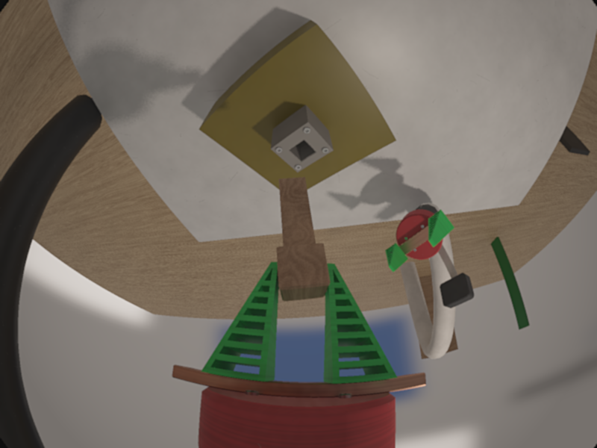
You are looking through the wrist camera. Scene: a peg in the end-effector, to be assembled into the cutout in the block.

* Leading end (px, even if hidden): (292, 185)
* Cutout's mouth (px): (302, 151)
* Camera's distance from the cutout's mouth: 21.7 cm
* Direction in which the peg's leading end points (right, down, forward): [-0.10, -0.83, 0.54]
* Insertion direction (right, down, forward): [-0.03, -0.81, 0.58]
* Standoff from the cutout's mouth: 73.6 mm
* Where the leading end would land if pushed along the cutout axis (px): (291, 126)
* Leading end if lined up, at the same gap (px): (306, 212)
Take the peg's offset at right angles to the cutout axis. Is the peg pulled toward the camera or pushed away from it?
pulled
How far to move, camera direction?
27.6 mm away from the camera.
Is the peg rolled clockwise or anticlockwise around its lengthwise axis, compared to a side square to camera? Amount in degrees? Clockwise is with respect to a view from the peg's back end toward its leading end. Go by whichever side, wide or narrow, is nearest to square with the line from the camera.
Clockwise, 3.2°
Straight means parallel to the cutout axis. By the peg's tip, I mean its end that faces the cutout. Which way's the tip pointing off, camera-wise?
Toward the camera.
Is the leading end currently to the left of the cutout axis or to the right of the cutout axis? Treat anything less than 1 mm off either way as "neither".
Left
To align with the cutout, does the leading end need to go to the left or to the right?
Right
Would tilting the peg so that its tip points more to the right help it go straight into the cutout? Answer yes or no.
yes
